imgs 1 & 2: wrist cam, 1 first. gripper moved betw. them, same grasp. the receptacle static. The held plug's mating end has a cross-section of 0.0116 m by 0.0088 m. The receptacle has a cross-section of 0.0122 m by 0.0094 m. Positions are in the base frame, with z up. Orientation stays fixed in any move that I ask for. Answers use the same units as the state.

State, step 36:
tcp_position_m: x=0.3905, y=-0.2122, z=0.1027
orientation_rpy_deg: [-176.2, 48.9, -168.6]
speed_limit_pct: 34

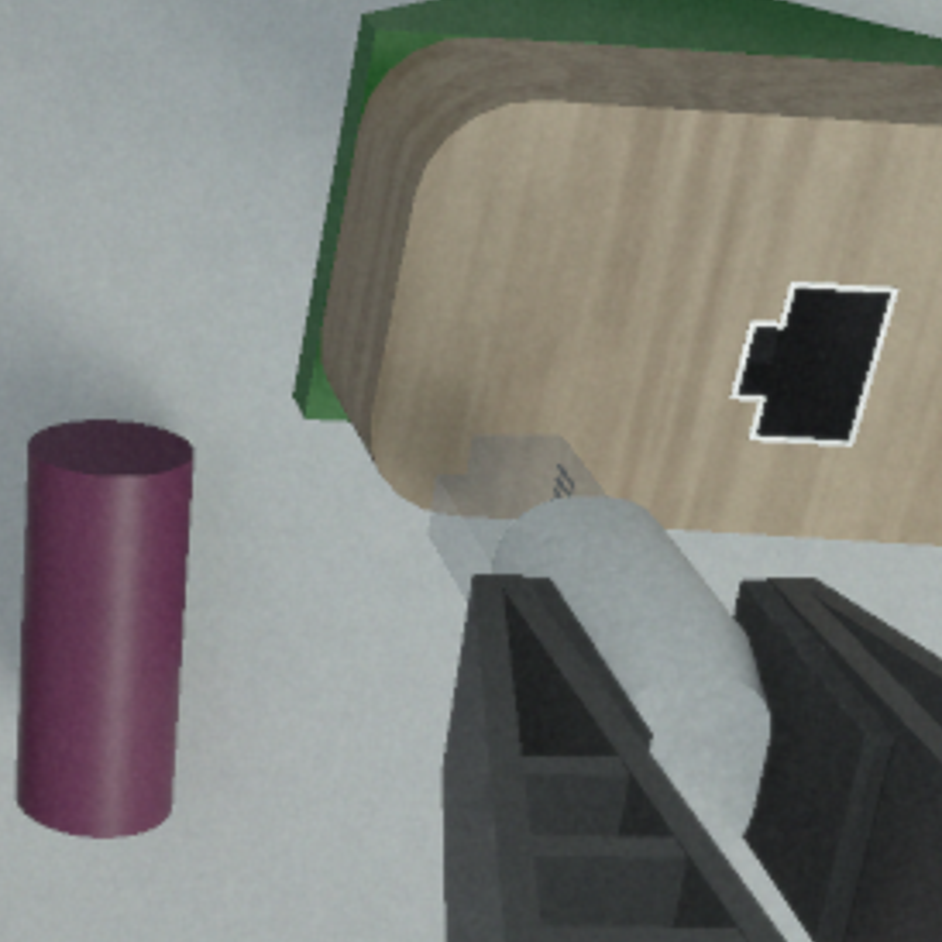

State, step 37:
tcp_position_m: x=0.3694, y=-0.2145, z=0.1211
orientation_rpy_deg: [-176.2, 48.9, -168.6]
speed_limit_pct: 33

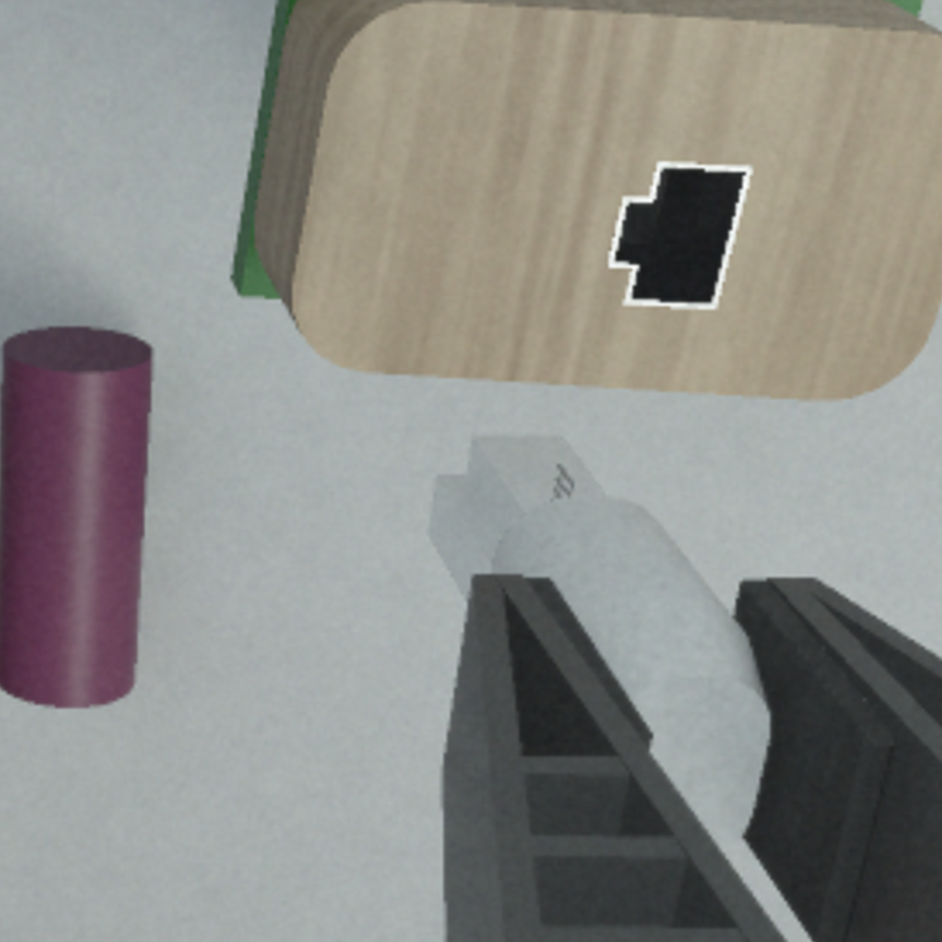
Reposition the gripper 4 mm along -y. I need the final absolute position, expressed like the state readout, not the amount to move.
x=0.3694, y=-0.2185, z=0.1211
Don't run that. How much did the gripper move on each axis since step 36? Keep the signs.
x=-0.0211, y=-0.0023, z=0.0184
